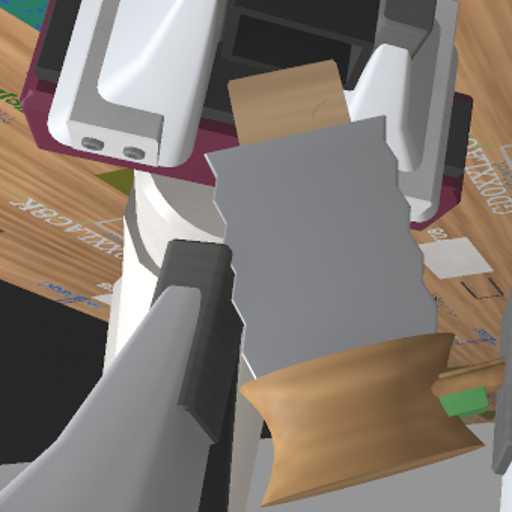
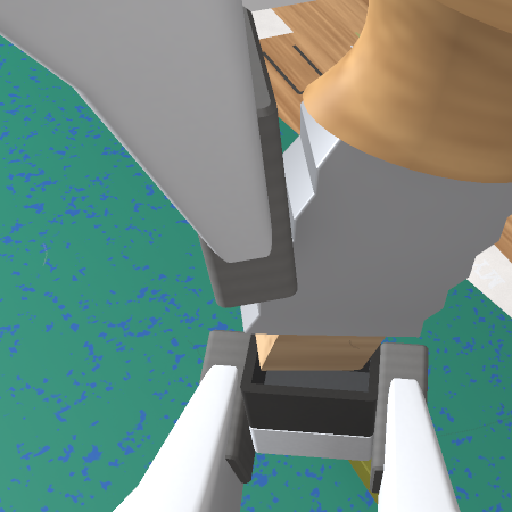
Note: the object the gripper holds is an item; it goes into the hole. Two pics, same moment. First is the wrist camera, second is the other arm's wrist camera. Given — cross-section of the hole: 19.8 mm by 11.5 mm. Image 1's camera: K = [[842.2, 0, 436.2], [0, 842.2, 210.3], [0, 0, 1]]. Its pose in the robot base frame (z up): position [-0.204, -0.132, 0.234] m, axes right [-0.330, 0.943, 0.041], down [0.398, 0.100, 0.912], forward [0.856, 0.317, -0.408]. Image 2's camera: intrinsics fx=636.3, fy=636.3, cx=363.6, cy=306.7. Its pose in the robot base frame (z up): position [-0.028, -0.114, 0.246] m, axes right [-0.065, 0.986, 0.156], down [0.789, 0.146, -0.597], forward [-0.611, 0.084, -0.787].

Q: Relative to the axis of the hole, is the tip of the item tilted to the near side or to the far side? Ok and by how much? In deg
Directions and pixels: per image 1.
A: 1° to the near side
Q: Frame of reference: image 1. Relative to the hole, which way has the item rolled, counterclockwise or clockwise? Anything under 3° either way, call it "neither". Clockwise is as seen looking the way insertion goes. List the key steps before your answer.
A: Across its tip, its midline runs from [234, 94] to [334, 73]
Matched to the hole, that would run from [233, 85] to [333, 81]
So it's rolled about 17° counterclockwise
Answer: Counterclockwise
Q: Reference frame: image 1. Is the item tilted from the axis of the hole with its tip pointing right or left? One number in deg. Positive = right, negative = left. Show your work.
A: Tip at [284, 83]
50 mm back along its center line: [353, 380]
If it were straight, that would be at [228, 383]
The difference has a component of 123.1 px right
At about 7.18 px/mm, that's 123.1 / 7.18 = 17.1 mm
Its back end leans asin(17.1 / 50) = 20° that way, so its tip points left
Answer: -20
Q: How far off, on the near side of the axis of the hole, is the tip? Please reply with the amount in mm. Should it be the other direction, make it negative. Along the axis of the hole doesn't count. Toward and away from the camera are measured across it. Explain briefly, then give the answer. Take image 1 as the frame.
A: Image 1: tip at [284, 83], hole at [296, 51]
Image 2: tip at [306, 347], hole at [313, 359]
Let g be the gap along the axis, d the offset away from image 1's camera, and s the offset to the right in image 1
s ≈ -0.9 mm
In image 1 it looks 5.5 mm out along the axis: 0.81 g + 0.59 d = 5.5
In image 2 it looks 2.0 mm out along the axis: 0.55 g - 0.83 d - 0.07 s = 2.0
Solving: g = 5.7 mm, d = 1.5 mm
Answer: -1.5
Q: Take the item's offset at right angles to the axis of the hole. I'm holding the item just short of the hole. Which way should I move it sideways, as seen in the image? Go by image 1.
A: Right.
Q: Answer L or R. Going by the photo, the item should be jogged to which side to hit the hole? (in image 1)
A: R
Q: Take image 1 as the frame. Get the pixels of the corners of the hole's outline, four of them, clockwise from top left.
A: [240, 14], [362, 47], [346, 84], [231, 55]
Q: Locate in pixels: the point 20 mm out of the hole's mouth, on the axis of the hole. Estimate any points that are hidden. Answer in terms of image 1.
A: [277, 155]
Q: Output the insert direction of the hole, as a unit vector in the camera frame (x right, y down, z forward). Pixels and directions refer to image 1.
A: [0.07, -0.89, 0.45]
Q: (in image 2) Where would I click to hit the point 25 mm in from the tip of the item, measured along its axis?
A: [363, 253]
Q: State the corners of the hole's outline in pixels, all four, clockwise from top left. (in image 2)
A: [262, 328], [371, 336], [367, 392], [251, 383]
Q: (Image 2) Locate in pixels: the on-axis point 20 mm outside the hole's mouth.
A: [309, 285]
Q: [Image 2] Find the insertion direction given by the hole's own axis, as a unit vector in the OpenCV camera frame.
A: [-0.03, 0.61, 0.79]
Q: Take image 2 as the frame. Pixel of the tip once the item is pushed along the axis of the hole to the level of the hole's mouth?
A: [307, 366]
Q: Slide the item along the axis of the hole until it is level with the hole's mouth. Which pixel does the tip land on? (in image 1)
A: [289, 55]
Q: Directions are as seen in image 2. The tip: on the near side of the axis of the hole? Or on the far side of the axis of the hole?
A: Near side
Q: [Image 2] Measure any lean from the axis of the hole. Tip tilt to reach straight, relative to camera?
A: 2° toward the camera.
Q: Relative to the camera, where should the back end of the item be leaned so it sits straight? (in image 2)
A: Away from the camera
